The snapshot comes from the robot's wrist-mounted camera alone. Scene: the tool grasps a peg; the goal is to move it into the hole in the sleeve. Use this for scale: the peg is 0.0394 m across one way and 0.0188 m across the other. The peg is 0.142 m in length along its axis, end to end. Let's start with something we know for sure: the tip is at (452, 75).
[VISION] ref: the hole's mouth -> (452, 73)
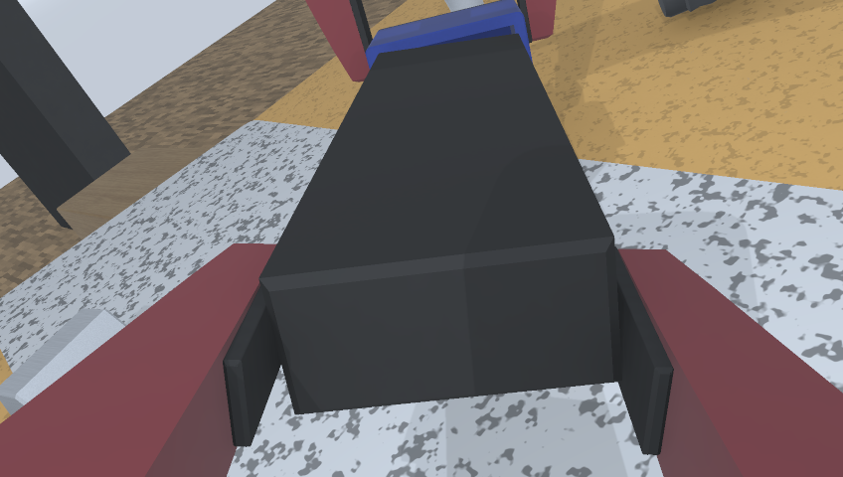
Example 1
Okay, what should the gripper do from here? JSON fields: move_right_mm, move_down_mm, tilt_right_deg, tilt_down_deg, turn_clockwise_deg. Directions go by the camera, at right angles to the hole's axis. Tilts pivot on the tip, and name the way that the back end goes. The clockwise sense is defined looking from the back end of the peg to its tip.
{"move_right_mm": 0.0, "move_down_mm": -0.1, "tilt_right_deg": 0, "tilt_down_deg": 0, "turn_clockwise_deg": -5}

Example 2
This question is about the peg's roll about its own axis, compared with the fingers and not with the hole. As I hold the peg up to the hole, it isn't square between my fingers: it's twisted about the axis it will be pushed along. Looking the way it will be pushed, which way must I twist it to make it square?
Clockwise

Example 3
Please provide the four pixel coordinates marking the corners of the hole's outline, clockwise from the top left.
(377, 57), (513, 24), (526, 90), (394, 120)

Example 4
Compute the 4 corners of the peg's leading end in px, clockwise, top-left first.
(383, 56), (514, 37), (519, 94), (393, 112)

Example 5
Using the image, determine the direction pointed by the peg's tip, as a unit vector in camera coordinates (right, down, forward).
[0.03, -0.40, 0.92]

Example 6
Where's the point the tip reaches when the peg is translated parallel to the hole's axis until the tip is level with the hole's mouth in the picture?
(452, 74)
